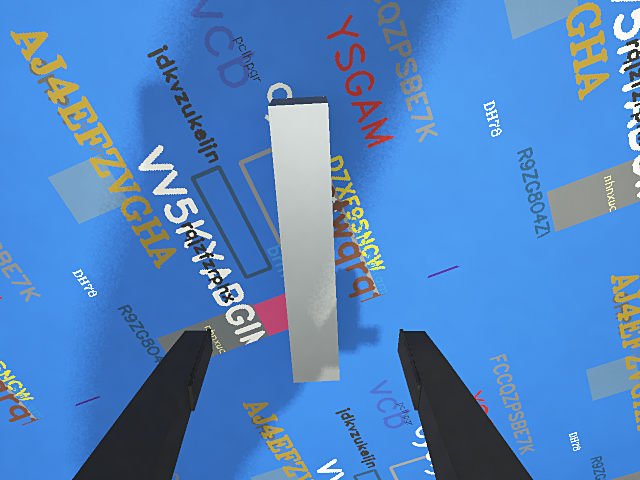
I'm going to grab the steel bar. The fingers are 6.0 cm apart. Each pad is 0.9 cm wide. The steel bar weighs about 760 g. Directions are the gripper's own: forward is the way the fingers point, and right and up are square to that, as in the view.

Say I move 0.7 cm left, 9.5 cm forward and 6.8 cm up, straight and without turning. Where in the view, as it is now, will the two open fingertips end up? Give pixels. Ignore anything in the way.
(224, 87) and (358, 89)

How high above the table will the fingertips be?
1.1 cm

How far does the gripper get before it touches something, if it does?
All the way
